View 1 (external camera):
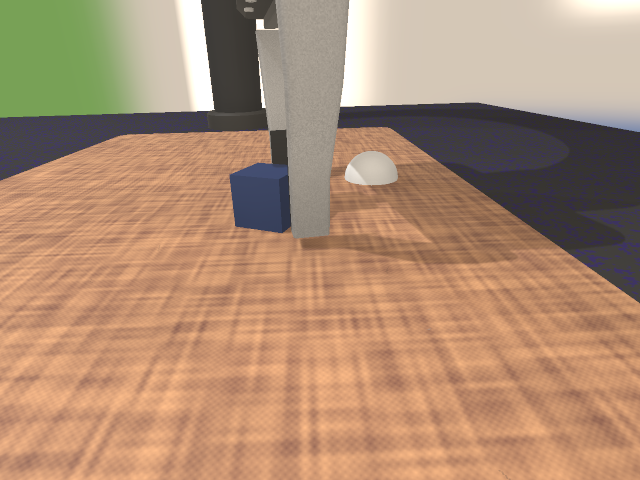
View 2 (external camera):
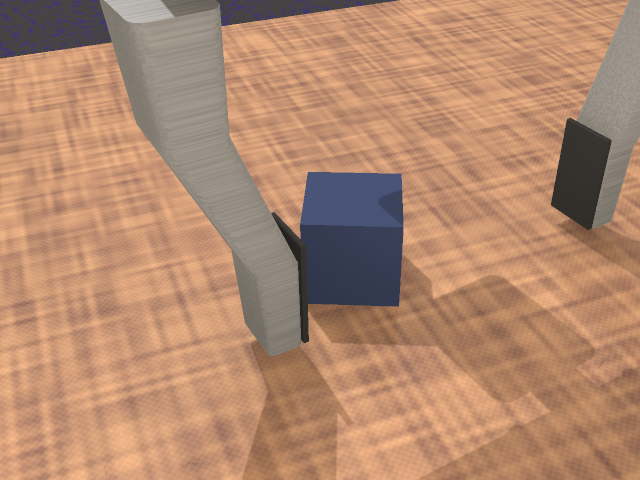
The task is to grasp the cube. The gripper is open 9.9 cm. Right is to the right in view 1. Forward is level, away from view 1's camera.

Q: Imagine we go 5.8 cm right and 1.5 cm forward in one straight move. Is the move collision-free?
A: No.
